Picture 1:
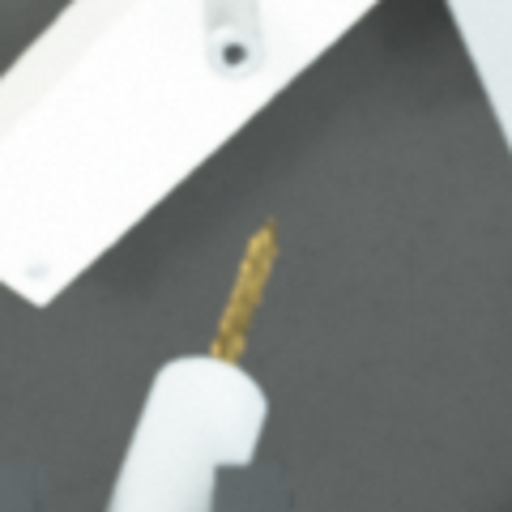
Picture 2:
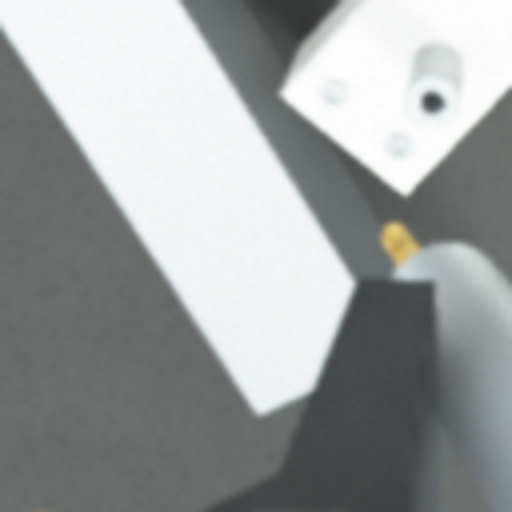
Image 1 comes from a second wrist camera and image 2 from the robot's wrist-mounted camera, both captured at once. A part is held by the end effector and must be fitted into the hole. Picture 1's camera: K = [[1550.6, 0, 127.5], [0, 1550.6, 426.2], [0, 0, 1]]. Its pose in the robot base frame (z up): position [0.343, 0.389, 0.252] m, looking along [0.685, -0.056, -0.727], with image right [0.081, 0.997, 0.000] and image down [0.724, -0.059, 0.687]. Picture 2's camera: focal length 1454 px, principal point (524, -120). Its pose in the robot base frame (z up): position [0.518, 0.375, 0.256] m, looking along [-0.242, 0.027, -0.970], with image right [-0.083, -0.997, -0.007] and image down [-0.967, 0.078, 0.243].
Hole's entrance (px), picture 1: (235, 57)
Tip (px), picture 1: (273, 220)
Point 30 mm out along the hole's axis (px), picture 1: (248, 194)
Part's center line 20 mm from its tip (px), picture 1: (224, 356)
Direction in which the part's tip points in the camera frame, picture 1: [0.30, -0.78, 0.55]
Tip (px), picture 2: (387, 226)
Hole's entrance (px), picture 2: (431, 103)
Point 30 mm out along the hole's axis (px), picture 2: (413, 209)
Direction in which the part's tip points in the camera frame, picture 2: [-0.29, -0.05, 0.95]
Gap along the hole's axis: 34.5 mm
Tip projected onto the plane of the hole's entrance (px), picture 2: (413, 102)
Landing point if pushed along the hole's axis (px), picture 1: (254, 58)
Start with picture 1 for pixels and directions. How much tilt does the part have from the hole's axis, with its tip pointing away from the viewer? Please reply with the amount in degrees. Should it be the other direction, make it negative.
-8
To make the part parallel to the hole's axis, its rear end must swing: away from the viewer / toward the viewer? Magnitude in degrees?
8° toward
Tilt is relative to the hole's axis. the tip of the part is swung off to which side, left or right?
right
